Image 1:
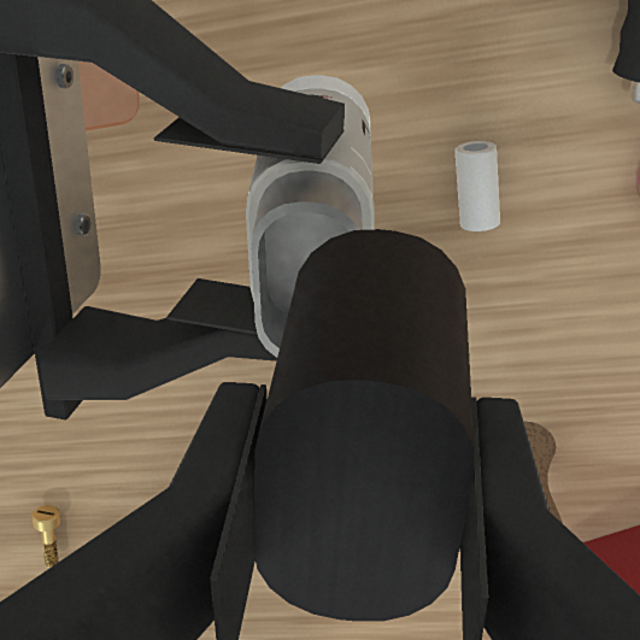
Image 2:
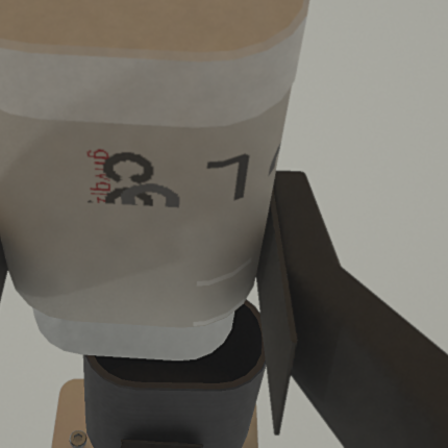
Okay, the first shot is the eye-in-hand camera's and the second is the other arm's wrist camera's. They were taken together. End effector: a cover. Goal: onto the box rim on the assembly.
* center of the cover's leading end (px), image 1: (375, 344)
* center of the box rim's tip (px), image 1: (307, 287)
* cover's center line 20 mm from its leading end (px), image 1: (366, 435)
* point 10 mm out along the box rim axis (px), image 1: (305, 317)
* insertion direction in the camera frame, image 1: [-0.02, -0.54, 0.84]
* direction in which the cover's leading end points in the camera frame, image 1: [0.05, -0.57, 0.82]
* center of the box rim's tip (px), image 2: (134, 303)
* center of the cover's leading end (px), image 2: (176, 334)
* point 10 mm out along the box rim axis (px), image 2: (135, 334)
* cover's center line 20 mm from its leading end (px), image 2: (170, 386)
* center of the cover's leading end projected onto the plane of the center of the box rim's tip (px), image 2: (181, 249)
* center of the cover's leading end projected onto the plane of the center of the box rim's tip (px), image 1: (371, 251)
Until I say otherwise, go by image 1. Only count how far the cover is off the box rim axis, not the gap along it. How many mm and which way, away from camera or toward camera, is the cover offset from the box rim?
7.2 mm toward the camera.
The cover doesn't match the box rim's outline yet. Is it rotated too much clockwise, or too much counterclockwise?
It's rotated too much clockwise.
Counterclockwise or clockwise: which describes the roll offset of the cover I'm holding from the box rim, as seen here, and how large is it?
Clockwise, 3.9°.
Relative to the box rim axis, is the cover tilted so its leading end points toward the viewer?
yes
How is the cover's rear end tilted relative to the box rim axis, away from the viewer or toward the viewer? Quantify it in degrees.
away, 1.9°
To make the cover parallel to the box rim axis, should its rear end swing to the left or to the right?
right
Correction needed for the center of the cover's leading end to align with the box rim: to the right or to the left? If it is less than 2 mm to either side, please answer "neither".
left
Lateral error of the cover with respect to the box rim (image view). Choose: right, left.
Right
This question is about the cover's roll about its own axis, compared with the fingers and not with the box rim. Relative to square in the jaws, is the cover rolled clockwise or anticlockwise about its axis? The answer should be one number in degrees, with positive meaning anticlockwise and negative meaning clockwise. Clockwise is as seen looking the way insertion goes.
-3.1
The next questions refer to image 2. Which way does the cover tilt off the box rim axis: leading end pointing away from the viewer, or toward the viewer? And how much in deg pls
away, 4.1°
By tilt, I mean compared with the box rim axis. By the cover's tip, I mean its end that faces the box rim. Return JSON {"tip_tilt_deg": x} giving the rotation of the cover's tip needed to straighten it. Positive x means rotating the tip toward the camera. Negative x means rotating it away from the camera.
{"tip_tilt_deg": 4.1}
